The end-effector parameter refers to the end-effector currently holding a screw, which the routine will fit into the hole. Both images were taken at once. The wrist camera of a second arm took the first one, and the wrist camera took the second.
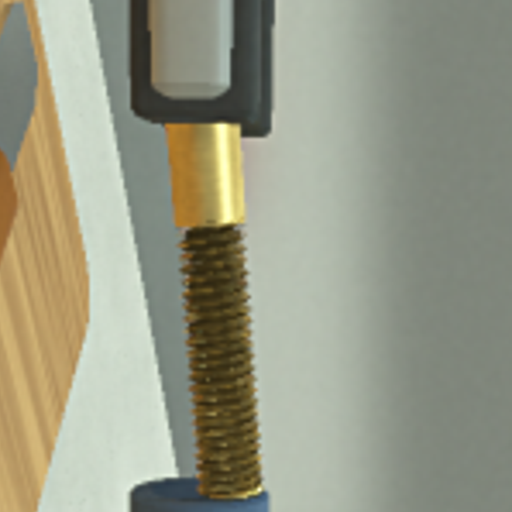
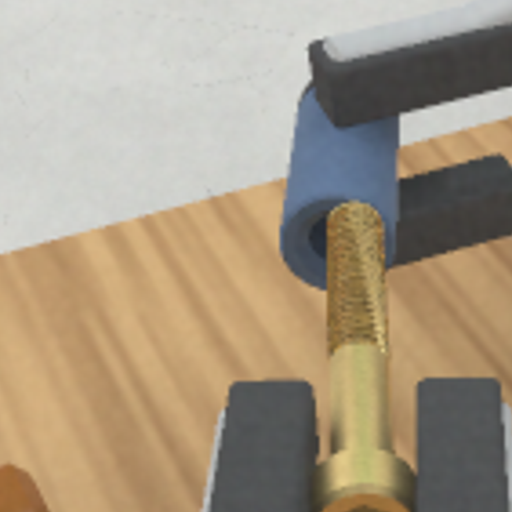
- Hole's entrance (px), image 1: (199, 489)
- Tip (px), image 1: (230, 491)
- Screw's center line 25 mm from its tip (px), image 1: (207, 186)
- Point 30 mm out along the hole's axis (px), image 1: (199, 124)
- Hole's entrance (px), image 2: (337, 246)
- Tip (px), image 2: (354, 223)
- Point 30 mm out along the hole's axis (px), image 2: (322, 427)
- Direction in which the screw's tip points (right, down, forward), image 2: [-0.07, -0.73, 0.68]
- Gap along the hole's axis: 0.4 mm
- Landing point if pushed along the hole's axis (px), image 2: (354, 221)
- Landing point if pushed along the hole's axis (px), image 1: (230, 495)
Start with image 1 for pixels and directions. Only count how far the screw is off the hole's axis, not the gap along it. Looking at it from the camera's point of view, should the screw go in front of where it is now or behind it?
behind
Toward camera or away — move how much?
2.3 mm away from the camera.
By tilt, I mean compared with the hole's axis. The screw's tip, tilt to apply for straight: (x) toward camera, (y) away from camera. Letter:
x
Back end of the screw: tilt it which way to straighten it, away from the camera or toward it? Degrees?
Away from the camera, 2.6°
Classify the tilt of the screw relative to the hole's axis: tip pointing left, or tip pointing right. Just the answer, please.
Right
